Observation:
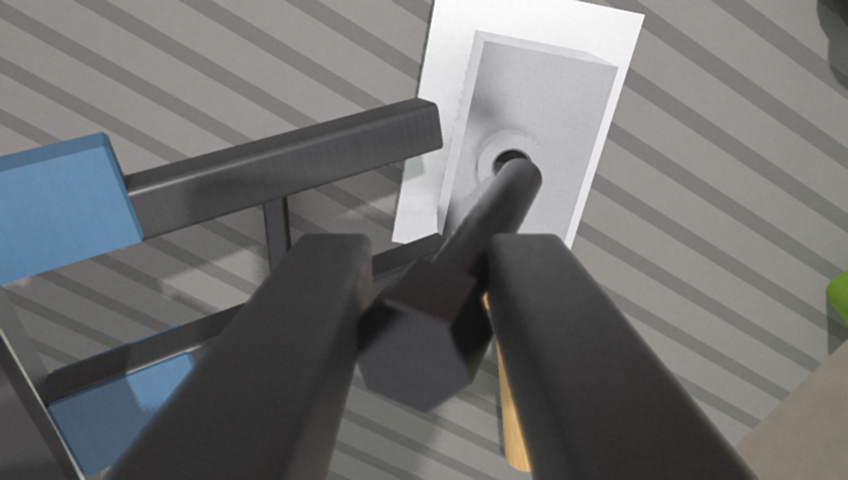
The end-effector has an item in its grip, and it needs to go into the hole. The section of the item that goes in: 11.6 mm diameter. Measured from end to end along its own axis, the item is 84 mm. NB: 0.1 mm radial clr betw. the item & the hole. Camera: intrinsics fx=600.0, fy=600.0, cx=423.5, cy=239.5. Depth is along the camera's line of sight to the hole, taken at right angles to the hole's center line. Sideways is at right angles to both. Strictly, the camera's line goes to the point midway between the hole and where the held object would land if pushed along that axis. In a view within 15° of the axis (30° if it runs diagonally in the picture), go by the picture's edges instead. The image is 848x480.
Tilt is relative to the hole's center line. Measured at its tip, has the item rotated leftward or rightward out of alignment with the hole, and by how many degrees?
Rightward, 18°

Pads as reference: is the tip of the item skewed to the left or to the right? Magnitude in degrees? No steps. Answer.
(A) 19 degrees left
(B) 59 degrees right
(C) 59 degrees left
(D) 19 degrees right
D

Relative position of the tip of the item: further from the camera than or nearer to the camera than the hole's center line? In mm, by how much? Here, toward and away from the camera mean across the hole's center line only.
nearer, 7.1 mm

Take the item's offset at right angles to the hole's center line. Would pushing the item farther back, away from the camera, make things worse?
No

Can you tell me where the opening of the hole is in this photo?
(511, 168)

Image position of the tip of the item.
(521, 178)

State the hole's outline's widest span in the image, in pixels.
38 px

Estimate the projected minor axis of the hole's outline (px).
35 px

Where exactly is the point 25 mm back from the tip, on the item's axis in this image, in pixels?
(499, 212)

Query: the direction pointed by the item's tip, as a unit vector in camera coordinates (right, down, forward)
[0.34, -0.40, 0.85]

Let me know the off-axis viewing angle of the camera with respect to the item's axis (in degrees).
22 degrees

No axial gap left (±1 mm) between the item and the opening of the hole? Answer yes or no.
no

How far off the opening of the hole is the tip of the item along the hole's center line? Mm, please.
31.1 mm

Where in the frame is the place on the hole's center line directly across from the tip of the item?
(526, 202)

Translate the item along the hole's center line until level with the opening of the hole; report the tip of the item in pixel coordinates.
(507, 147)
